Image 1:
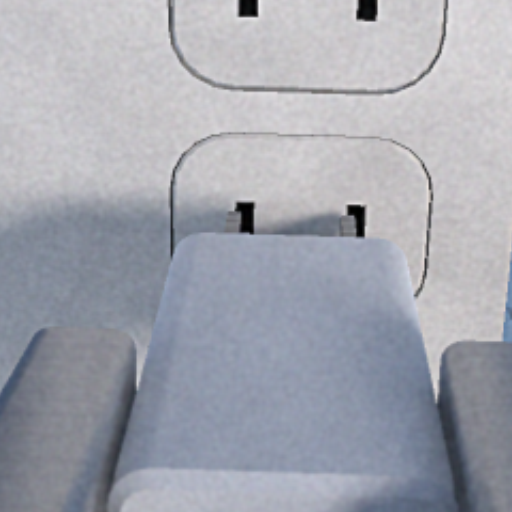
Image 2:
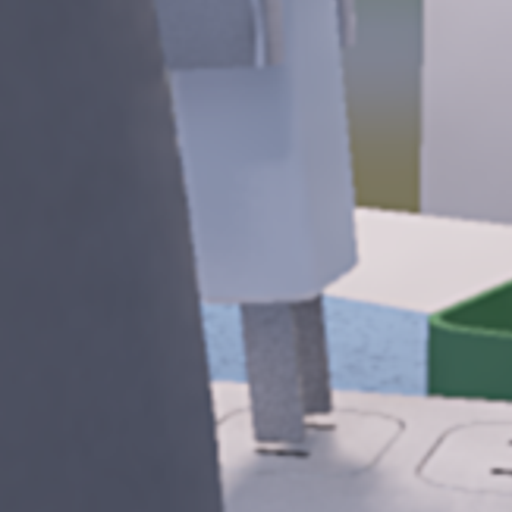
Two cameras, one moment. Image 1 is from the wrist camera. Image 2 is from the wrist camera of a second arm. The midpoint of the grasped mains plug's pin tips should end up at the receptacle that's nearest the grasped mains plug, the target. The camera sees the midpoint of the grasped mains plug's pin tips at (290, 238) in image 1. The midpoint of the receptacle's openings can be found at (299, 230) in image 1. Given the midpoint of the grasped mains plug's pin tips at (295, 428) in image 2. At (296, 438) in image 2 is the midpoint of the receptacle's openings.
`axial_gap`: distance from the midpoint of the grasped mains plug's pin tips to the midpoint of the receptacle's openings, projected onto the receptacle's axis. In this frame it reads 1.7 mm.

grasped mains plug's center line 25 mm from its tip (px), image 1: (287, 335)
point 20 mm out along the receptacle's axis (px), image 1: (297, 322)
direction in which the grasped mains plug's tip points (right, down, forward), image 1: [0.02, -0.28, 0.96]
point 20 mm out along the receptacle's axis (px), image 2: (297, 281)
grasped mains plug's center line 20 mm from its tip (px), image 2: (279, 269)
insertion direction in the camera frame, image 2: [0.01, 0.97, 0.25]
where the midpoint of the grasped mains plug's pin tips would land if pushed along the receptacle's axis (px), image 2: (295, 441)
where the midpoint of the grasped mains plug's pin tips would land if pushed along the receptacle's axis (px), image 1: (290, 231)

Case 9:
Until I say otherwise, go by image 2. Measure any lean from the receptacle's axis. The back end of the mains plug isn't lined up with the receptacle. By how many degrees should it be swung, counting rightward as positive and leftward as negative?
+6°

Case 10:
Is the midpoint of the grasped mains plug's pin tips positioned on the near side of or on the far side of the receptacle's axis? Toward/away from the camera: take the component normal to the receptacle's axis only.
near side

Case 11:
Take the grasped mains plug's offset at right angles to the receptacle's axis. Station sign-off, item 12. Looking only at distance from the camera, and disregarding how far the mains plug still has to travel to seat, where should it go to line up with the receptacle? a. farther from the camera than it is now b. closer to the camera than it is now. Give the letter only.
a

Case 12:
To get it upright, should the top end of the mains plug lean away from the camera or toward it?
toward

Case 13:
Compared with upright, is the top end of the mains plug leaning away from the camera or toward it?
away

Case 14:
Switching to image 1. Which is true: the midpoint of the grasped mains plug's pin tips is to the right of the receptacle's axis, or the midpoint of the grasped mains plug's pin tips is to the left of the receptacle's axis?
left

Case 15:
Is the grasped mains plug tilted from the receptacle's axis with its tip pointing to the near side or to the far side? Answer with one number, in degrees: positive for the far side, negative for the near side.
6

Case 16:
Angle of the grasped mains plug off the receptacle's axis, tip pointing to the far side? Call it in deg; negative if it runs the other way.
6
